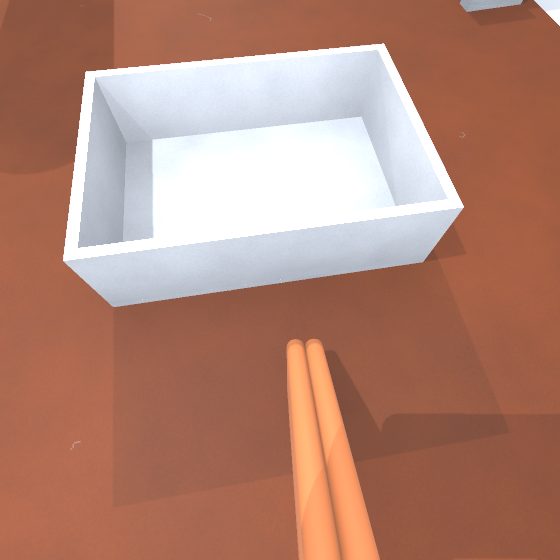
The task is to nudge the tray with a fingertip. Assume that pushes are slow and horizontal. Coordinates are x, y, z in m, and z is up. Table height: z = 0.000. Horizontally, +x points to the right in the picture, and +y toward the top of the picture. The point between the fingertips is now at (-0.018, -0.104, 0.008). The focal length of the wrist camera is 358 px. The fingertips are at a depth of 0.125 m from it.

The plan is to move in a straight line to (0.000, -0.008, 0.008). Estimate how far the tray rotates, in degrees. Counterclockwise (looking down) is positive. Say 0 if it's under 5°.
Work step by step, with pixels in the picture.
The push goes from (304, 365) to (335, 160).
In the picture, it goes mostly up.
The center of mass is at (256, 177). Projected to the push's height, it's at (257, 184).
The push's line passes right of the center of mass.
Pushing up, right of the center of mass, turns it counterclockwise.
Answer: 39

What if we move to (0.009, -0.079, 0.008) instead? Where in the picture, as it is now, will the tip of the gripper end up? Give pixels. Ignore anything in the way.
(372, 299)

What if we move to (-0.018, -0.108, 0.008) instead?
(304, 376)
